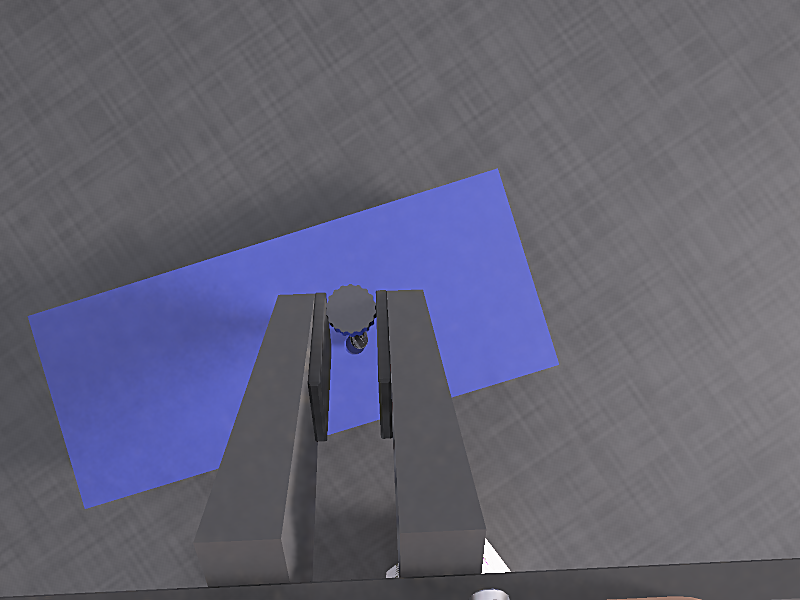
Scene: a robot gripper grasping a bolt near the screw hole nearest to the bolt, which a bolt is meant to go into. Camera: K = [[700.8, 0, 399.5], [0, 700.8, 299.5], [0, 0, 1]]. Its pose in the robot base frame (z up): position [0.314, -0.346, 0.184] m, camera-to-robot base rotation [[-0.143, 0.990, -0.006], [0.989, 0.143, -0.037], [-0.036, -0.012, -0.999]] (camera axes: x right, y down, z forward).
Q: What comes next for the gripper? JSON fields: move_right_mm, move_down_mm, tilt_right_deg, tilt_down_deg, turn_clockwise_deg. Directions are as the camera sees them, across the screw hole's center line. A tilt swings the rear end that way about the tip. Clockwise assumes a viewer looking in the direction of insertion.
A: {"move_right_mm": -1.4, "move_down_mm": 0.9, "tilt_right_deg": -2, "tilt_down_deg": 14, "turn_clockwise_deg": 0}

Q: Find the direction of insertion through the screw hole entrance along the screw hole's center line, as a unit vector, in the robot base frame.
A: [0.00, 0.00, -1.00]

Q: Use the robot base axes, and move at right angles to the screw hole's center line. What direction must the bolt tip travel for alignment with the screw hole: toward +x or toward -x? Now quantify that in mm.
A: 1 mm +x

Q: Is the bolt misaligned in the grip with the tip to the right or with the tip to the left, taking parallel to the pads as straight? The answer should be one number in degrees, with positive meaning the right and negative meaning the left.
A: +1

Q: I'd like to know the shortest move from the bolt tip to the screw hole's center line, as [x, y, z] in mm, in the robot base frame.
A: [1.1, -1.2, 0.0]

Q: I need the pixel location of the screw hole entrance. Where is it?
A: (354, 344)

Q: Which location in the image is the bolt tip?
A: (359, 340)

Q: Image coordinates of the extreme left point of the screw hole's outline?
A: (344, 344)

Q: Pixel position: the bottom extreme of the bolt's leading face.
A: (359, 349)

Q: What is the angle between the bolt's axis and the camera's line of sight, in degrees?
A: 12

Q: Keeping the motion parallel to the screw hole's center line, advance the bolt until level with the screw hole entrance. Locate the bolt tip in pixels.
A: (360, 340)

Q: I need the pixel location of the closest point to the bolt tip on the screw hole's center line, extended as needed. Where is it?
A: (353, 344)
